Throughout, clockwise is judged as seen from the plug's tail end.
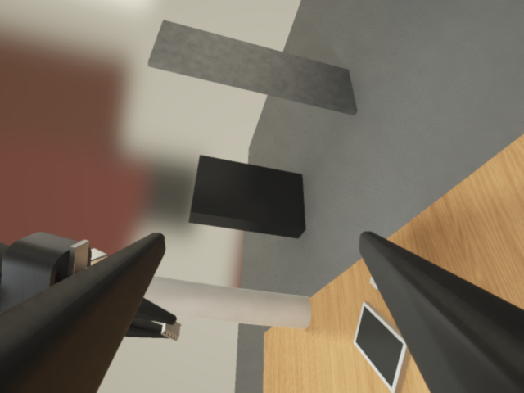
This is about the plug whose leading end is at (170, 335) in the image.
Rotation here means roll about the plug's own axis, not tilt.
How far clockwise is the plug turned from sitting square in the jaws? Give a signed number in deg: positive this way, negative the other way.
-24.0

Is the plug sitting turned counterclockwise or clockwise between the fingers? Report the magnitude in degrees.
Counterclockwise, 24.0°
